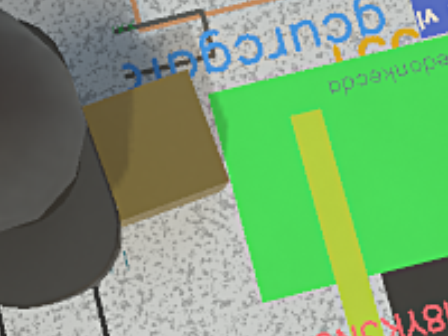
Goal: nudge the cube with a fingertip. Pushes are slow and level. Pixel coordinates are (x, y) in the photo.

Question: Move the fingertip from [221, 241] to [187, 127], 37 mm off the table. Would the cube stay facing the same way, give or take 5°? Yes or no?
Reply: No

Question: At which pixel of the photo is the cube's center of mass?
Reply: [151, 152]

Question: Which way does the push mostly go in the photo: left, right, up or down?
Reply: up
